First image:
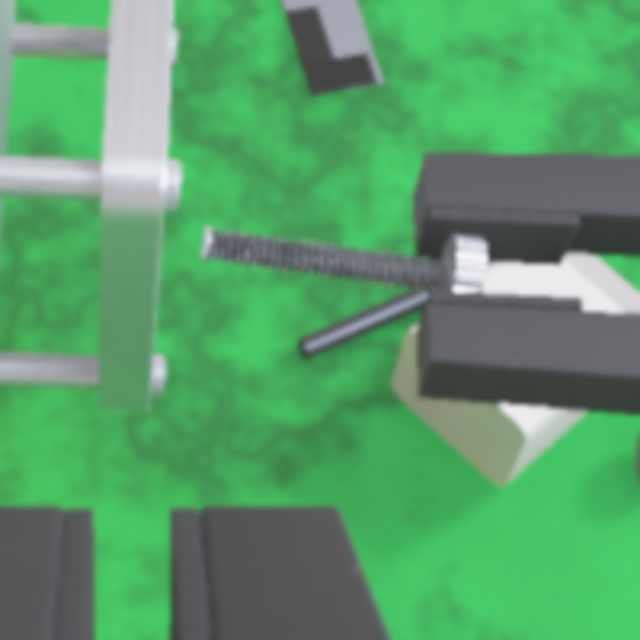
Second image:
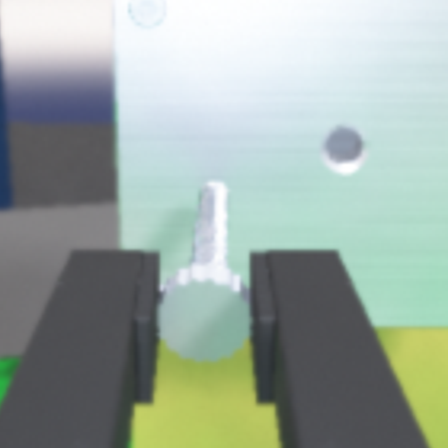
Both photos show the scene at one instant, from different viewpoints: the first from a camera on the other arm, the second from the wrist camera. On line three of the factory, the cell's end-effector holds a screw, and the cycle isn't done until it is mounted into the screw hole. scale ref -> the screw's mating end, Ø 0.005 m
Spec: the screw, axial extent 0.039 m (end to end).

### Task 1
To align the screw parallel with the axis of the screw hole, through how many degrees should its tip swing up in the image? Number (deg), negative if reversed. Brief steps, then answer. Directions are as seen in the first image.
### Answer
Tip at (204, 243)
30 mm back along its center line: (414, 273)
If it were straight, that would be at (419, 253)
The difference has a component of 20.4 px down in the image
At about 7.24 px/mm, that's 20.4 / 7.24 = 2.8 mm
Its back end leans asin(2.8 / 30) = 5° that way, so its tip points up in the image
Answer: -5

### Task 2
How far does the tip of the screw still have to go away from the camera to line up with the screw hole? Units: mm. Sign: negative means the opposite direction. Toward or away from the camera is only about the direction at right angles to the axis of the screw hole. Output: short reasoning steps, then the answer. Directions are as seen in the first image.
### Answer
The first image: tip at (204, 243), screw hole at (165, 91)
The second image: tip at (214, 196), screw hole at (344, 148)
Let g be the gap along the axis, d the offset away from the first image's camera, and s the offset downward in the first image
s ≈ 20.6 mm
In the first image it looks 6.4 mm out along the axis: 1.0 g - 0.01 d = 6.4
In the second image it looks -2.8 mm out along the axis: 0.28 g + 0.95 d + 0.11 s = -2.8
Solving: g = 6.3 mm, d = -7.2 mm
Answer: 7.2

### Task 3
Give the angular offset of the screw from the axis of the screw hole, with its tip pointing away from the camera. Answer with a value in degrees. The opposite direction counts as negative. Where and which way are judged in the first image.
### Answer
-4
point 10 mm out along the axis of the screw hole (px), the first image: (236, 94)
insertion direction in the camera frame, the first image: [-1.00, -0.05, -0.01]
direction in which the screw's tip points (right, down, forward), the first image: [-0.99, -0.12, -0.09]
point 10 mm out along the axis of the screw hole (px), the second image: (353, 164)
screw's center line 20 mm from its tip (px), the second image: (209, 253)
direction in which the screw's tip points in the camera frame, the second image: [0.04, -0.48, 0.88]
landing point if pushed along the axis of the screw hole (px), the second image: (213, 184)
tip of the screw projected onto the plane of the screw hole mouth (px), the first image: (159, 241)

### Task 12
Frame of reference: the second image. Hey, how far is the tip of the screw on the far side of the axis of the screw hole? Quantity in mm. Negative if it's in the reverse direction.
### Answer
0.3
